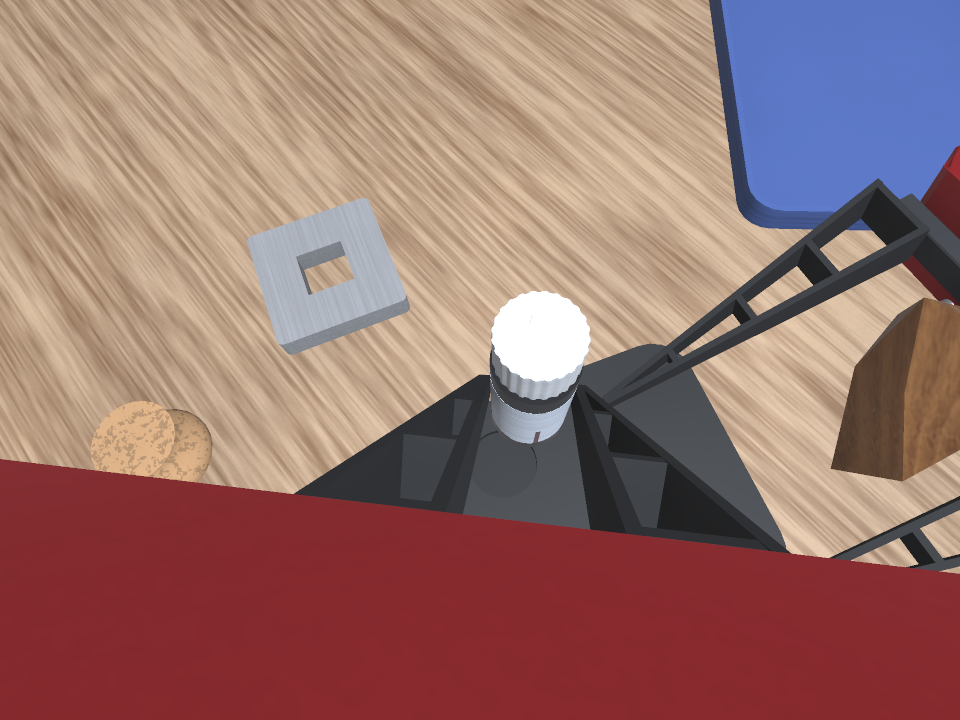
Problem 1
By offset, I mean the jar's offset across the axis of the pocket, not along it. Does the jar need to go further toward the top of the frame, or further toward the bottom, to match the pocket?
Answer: Further toward the bottom

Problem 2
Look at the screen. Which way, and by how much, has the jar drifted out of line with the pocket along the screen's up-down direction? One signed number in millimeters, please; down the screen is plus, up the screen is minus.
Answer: -8.3 mm

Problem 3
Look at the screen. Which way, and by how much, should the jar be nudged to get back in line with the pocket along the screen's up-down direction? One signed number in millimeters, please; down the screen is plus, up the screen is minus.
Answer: +8.3 mm

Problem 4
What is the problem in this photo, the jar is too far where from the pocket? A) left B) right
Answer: B
